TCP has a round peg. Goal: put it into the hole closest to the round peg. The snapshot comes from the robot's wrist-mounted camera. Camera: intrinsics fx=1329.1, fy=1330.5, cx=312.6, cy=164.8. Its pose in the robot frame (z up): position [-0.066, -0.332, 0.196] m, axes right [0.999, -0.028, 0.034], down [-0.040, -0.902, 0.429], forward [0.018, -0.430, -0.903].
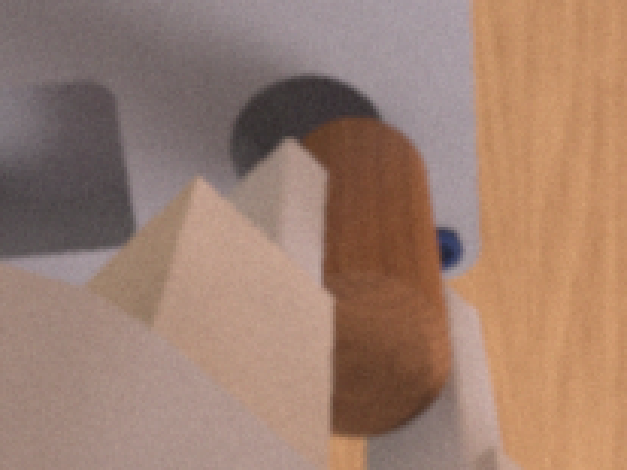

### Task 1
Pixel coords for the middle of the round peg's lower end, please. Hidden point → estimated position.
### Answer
[356, 179]

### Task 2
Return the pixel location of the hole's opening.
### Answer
[309, 147]

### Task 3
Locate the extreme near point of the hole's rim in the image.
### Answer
[300, 75]

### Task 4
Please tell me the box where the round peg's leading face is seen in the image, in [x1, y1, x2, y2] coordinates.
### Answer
[301, 127, 412, 231]

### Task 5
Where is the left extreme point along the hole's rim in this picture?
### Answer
[231, 156]

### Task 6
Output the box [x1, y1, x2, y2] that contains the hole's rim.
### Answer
[230, 74, 387, 217]

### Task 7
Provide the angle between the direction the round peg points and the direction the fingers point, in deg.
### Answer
0

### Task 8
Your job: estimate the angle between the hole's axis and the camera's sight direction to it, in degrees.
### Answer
25

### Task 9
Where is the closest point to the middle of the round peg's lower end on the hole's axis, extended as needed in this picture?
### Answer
[309, 154]

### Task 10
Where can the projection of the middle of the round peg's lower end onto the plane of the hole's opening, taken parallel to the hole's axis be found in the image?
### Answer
[355, 173]

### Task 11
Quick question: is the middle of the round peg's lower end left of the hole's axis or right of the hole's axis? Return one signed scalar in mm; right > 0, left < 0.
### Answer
5.9

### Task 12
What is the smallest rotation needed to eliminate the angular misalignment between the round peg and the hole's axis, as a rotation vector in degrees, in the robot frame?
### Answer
[4, 4, 0]

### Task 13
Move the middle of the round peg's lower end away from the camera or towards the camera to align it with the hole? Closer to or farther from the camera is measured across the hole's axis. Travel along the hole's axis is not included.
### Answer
Towards

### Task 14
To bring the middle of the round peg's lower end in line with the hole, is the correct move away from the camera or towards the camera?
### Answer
Towards

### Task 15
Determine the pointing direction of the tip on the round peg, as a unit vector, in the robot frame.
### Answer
[0.06, -0.08, -1.00]

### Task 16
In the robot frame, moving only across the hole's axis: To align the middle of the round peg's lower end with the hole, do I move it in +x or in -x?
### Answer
-x

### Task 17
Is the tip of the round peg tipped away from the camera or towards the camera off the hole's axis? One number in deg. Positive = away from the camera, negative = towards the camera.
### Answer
5

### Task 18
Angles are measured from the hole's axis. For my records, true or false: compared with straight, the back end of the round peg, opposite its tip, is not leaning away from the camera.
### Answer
True

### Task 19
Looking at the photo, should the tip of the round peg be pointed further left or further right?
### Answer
It should be pointed further left.

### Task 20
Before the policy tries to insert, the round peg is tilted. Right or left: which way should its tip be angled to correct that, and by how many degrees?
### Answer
Left, 3 degrees

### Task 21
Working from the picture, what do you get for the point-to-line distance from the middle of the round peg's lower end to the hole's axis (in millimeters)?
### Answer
7.4
